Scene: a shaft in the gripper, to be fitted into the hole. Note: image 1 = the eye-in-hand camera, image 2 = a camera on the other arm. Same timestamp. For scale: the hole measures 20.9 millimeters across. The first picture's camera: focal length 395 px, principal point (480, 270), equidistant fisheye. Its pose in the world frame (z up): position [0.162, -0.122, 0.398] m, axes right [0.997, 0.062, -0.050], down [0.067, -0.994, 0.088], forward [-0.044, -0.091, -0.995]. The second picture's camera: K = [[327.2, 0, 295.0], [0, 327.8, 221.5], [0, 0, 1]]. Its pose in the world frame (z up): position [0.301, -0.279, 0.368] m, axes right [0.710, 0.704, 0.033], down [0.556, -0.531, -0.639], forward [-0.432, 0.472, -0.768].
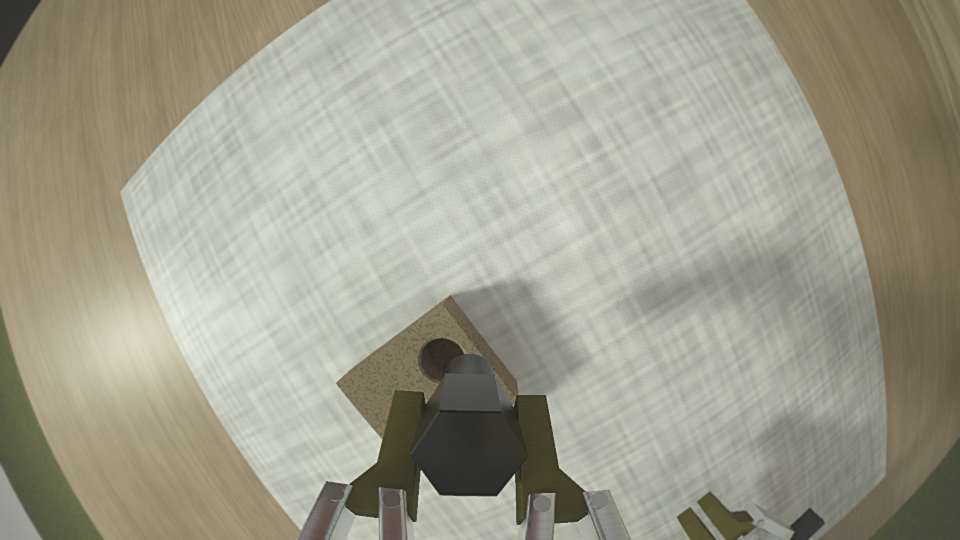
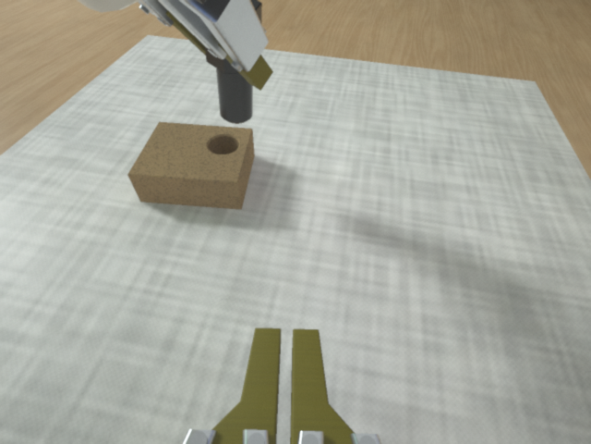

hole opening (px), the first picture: (442, 360)
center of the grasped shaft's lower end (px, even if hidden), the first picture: (469, 376)
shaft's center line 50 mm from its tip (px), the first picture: (469, 437)
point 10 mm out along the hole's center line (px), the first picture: (439, 368)
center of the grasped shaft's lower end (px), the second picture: (236, 115)
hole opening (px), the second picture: (223, 143)
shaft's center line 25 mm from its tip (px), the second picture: (234, 76)
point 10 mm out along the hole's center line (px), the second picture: (221, 131)
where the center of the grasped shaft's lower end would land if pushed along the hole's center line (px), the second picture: (240, 151)
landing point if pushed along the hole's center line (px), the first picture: (473, 356)

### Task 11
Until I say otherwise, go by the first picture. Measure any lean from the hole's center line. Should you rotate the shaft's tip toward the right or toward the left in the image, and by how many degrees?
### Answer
Toward the right, 4°

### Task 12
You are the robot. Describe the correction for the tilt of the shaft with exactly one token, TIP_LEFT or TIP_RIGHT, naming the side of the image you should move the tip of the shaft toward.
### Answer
TIP_RIGHT

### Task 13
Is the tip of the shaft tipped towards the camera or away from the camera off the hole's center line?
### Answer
away

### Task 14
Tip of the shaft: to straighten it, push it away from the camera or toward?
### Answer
Toward

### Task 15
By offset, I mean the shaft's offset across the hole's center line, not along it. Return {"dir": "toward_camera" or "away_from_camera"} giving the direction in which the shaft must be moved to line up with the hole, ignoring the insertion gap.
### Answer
{"dir": "away_from_camera"}

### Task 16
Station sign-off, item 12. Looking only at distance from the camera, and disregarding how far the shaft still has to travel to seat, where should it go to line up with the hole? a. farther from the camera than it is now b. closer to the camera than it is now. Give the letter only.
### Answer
a
